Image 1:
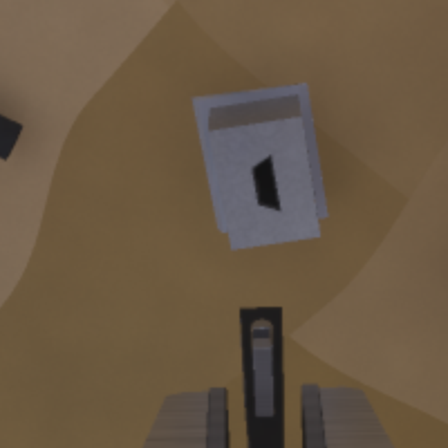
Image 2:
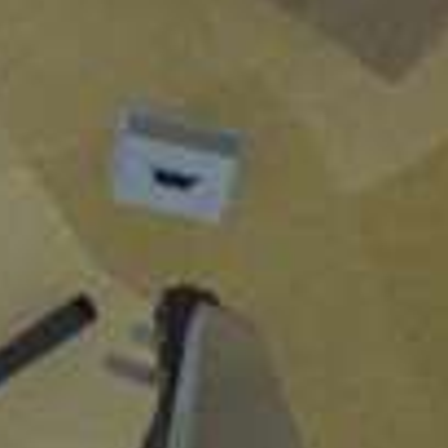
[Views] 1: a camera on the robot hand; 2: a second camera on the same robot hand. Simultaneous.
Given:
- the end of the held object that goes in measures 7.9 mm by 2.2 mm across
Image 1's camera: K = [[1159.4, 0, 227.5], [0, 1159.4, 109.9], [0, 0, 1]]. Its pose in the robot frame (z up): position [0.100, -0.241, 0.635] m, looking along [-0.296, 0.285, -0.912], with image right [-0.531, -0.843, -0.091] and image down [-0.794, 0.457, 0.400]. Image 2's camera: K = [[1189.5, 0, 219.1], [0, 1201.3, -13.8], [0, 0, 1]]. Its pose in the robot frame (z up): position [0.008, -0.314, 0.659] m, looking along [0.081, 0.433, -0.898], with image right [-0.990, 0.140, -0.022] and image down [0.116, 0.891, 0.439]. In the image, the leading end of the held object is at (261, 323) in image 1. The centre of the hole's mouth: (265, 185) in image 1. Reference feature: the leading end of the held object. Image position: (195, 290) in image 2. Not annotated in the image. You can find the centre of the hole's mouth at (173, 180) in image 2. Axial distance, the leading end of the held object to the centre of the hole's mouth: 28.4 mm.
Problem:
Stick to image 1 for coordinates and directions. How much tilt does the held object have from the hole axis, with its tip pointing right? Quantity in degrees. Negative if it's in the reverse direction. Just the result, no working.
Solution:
0
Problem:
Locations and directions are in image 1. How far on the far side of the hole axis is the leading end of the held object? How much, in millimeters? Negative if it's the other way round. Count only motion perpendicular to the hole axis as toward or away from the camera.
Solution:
5.4
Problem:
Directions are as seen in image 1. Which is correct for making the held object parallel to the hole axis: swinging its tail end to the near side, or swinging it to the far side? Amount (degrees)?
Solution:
0°
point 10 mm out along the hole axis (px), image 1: (267, 217)
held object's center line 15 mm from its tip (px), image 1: (264, 396)
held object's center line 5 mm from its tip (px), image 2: (195, 310)
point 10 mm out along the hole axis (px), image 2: (171, 210)
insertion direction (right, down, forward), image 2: [0.00, -0.36, 0.93]
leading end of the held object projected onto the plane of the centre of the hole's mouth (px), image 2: (198, 196)
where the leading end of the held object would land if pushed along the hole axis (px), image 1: (257, 217)
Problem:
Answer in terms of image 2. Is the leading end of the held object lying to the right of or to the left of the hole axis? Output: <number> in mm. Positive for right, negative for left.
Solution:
4.7
